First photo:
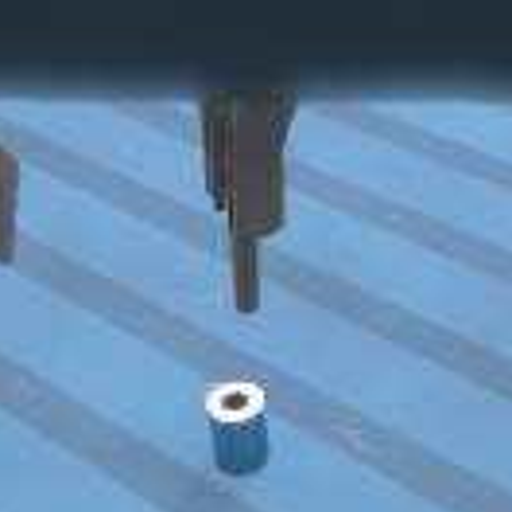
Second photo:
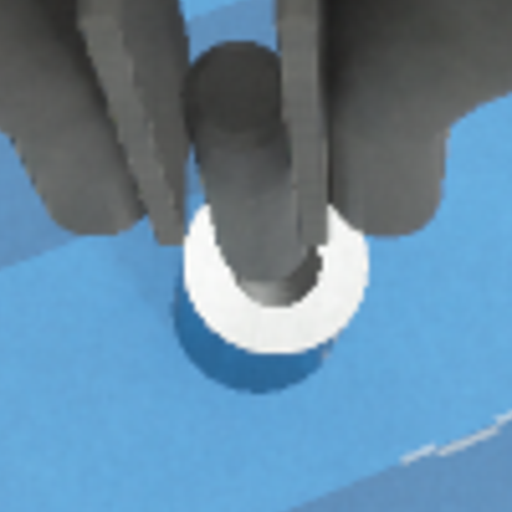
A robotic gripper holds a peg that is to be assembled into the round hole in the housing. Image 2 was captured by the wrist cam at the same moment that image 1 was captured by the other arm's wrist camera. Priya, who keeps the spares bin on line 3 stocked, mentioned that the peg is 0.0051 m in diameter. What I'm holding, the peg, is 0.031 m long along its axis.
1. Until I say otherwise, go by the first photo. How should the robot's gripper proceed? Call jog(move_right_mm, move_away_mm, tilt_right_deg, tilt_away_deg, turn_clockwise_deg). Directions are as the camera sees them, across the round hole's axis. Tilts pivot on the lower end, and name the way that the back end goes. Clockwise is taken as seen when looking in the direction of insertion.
jog(-4.6, 1.3, -2, 6, 0)
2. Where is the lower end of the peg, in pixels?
[247, 307]
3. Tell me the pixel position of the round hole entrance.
[235, 401]
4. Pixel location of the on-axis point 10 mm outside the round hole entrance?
[230, 364]
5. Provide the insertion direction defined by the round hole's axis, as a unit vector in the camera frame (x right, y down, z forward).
[0.01, 0.82, 0.58]
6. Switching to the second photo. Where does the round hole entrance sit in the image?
[276, 262]
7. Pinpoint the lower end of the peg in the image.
[263, 239]
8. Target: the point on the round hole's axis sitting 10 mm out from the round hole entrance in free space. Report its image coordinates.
[289, 229]
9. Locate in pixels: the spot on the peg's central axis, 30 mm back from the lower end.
[238, 95]
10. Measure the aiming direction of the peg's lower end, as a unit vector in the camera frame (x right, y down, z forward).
[0.00, 0.24, 0.97]
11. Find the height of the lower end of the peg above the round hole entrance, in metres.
0.0250 m
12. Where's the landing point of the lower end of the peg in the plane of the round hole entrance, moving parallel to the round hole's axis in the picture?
[233, 323]
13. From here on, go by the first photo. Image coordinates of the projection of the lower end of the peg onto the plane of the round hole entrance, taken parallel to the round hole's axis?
[258, 402]
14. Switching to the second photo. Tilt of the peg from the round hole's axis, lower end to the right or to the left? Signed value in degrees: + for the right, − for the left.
6
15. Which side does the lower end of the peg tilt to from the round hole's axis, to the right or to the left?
Right
